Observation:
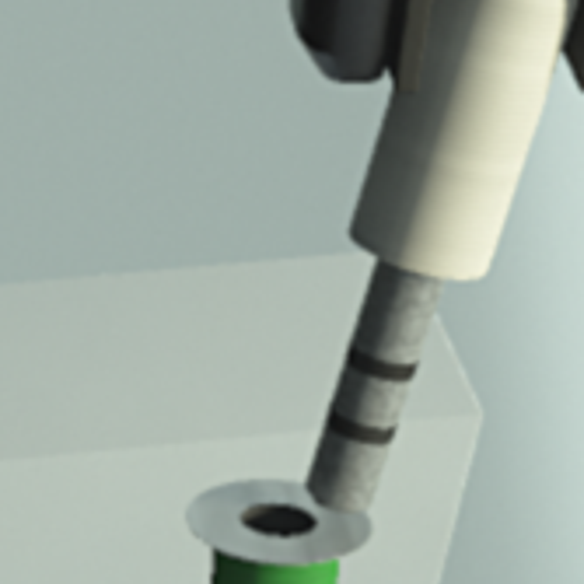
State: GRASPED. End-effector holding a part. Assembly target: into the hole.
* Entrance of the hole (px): [278, 520]
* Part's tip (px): [335, 502]
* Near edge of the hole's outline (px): [276, 538]
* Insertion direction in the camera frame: [0.00, 0.91, 0.41]
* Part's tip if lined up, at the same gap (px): [279, 505]
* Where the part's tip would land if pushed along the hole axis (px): [333, 517]
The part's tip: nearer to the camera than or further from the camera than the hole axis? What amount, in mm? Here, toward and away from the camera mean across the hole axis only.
Further, 1 mm
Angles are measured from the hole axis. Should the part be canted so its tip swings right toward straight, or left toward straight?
Right
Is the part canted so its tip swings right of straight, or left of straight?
Left
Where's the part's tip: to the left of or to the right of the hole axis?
Right
